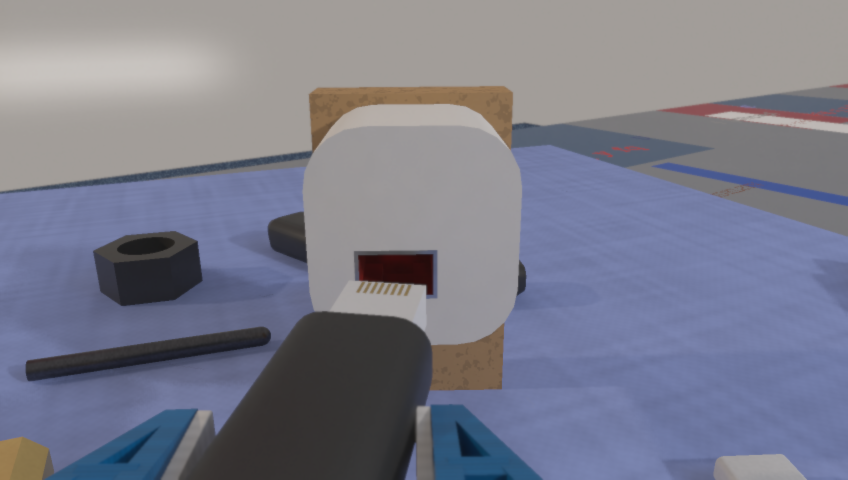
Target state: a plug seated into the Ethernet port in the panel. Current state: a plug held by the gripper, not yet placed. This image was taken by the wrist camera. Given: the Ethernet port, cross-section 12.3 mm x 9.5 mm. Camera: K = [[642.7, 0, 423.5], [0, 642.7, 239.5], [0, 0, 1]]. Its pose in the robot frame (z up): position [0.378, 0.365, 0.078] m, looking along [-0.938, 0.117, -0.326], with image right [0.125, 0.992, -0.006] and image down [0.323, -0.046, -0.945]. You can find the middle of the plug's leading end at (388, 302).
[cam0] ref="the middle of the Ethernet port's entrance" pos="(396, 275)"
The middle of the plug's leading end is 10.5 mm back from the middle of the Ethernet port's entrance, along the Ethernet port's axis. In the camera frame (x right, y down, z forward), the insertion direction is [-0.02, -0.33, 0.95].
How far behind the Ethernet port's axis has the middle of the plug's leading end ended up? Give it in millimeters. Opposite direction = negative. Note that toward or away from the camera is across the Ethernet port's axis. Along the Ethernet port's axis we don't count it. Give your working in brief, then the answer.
Tip at (388, 302), Ethernet port at (396, 275)
Gap along the axis ≈ 10.5 mm
Pushed straight in, it lands at (390, 275)
Its miss has a component of 1.0 px away from the viewer
Scale that way ≈ 5.62 px/mm
Offset = 1.0 / 5.62 = 0.2 mm
Answer: +0.2

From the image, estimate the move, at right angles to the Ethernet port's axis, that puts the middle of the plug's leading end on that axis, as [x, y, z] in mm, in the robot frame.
[0.1, 1.0, 0.1]

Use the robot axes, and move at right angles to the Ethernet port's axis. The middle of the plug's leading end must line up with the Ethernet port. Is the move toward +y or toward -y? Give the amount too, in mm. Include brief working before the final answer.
Move to the right ≈ 1.0 mm, along [0.10, 0.99, -0.08]
Move away from the viewer ≈ -0.2 mm, along [-0.01, -0.08, -1.00]
y: 1.0 × 0.99 + -0.2 × -0.08 = 1.0 mm
Answer: 1.0 mm +y

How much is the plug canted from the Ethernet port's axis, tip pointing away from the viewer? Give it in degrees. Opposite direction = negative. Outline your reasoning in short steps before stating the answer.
Tip at (388, 302)
30 mm back along its center line: (327, 430)
If it were straight, that would be at (379, 420)
The difference has a component of 15.6 px away from the viewer
At about 8.01 px/mm, that's 15.6 / 8.01 = 1.9 mm
Its rear end leans asin(1.9 / 30) = 4° that way, so its tip points toward the viewer
Answer: -4

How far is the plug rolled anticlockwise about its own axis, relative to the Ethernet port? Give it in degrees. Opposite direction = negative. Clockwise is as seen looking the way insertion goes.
0

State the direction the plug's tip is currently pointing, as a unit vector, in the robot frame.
[-0.96, 0.29, 0.05]

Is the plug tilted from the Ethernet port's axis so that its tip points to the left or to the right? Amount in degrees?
11 deg right

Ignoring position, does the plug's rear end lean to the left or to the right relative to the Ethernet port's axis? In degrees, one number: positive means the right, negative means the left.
-11
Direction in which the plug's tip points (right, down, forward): [0.17, -0.37, 0.91]
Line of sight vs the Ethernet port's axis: 22 deg
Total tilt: 11 deg
